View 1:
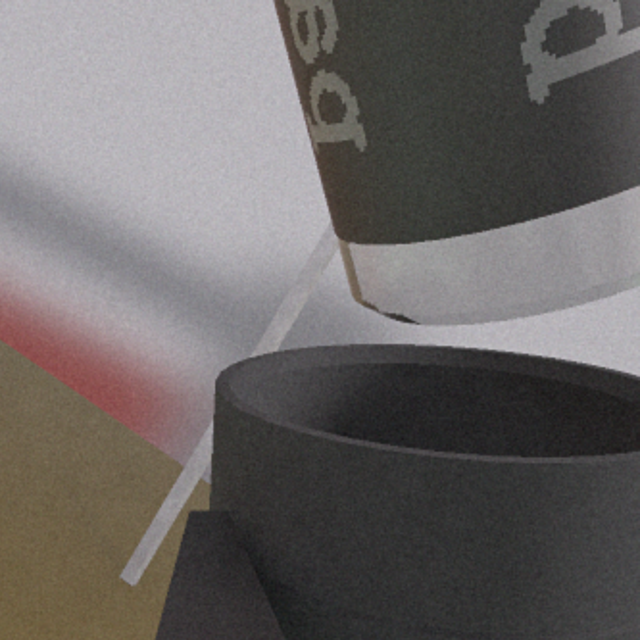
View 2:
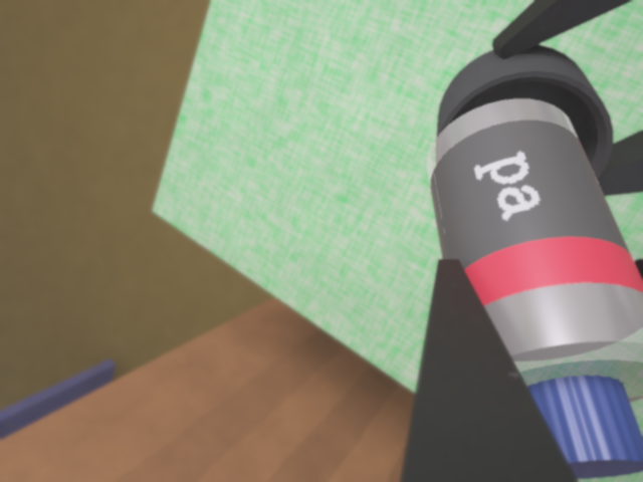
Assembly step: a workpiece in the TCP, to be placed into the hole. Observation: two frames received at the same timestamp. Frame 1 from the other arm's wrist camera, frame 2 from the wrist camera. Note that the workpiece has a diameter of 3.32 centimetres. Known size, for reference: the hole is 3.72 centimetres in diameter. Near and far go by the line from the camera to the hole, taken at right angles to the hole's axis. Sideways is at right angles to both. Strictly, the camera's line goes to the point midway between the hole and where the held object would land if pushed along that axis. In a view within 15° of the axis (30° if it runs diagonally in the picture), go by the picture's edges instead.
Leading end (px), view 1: [533, 262]
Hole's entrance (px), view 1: [443, 389]
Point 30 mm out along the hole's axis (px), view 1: [487, 52]
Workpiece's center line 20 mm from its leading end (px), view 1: [493, 53]
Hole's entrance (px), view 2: [519, 153]
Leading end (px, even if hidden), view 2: [495, 149]
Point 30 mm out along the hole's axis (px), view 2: [534, 217]
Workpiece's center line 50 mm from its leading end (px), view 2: [554, 346]
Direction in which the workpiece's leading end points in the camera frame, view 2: [0.01, -0.81, 0.59]
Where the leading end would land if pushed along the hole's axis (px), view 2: [492, 129]
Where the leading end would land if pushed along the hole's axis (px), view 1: [515, 377]

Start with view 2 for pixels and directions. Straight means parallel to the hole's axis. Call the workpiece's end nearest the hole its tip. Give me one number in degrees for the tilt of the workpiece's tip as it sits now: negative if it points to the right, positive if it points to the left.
+4°

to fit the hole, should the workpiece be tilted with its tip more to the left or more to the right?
right

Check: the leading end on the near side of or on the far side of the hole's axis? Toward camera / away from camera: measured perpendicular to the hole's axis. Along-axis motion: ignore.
Near side

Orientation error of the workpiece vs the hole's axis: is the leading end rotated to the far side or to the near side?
Near side

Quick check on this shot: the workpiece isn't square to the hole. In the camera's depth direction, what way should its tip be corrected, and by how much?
Away from the camera, 20°

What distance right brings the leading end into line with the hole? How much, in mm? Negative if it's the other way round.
5.2

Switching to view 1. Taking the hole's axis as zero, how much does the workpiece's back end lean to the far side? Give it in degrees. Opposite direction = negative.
-12
